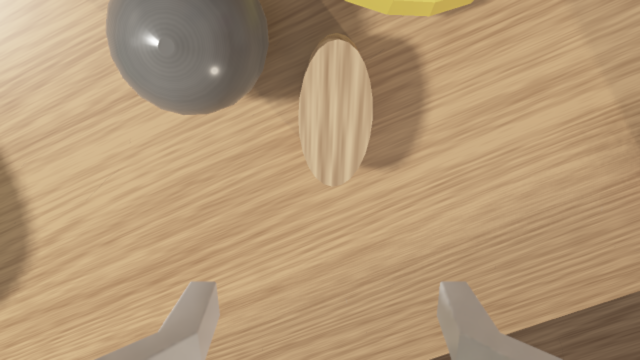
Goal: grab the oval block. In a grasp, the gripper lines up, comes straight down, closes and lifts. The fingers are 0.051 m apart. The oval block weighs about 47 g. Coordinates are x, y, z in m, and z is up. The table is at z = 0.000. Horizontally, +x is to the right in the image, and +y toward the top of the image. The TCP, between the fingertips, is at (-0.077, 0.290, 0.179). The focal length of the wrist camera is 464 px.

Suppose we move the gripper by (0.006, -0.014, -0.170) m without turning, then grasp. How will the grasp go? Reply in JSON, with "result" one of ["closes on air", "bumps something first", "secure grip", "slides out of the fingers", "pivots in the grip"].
{"result": "secure grip"}

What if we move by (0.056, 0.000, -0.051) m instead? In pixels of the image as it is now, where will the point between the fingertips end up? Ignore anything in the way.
(497, 205)

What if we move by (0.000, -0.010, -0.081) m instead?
(327, 194)

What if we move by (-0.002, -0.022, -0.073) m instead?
(322, 230)

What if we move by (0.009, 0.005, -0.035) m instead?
(357, 212)

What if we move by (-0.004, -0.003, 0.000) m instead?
(308, 310)
